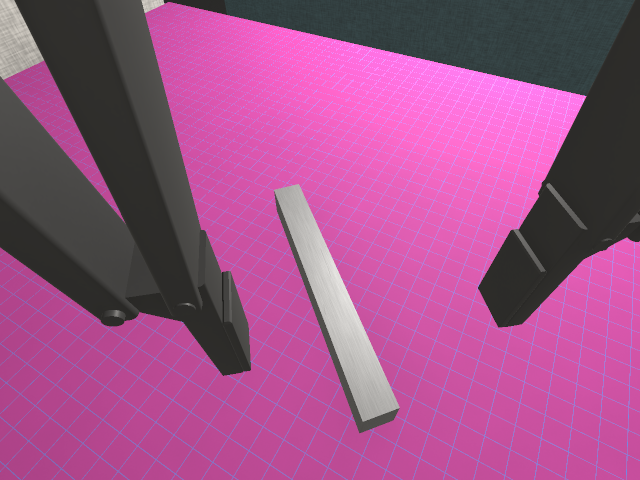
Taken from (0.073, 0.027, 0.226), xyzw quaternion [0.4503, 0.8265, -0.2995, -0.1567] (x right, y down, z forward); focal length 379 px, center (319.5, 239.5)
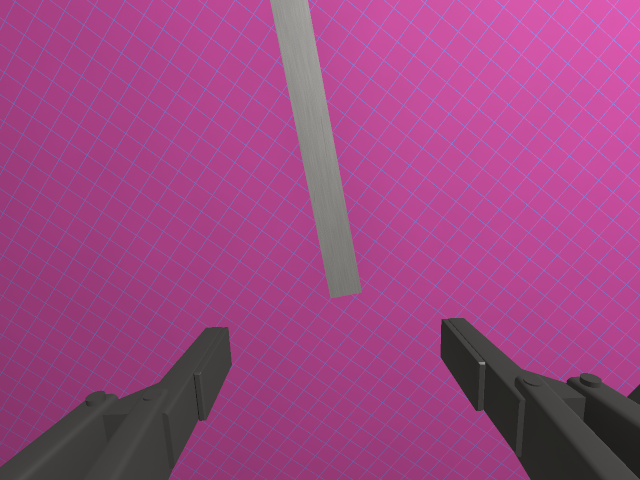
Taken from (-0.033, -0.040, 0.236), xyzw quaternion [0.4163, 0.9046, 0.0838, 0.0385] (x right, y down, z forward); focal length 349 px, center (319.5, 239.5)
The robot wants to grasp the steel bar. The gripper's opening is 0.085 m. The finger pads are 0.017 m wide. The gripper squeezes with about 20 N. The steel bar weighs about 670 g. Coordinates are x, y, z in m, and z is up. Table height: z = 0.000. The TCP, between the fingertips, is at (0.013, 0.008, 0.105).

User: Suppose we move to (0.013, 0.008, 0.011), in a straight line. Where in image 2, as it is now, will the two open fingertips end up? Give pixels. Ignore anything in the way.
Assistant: (265, 278) and (392, 273)

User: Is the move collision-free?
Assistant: Yes.

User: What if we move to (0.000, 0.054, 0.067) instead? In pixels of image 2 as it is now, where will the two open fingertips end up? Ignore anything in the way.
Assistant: (334, 346) and (497, 340)

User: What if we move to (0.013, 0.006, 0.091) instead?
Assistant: (235, 328) and (426, 321)

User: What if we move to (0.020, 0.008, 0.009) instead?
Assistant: (259, 285) and (385, 280)

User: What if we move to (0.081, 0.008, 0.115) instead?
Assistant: (120, 476) and (331, 469)
